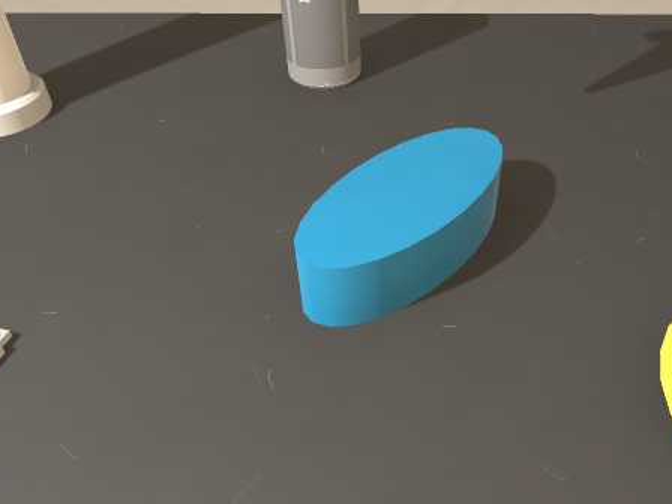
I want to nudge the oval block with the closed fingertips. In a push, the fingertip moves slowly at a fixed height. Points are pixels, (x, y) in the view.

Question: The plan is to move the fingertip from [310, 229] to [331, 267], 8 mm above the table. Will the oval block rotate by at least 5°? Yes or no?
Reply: Yes
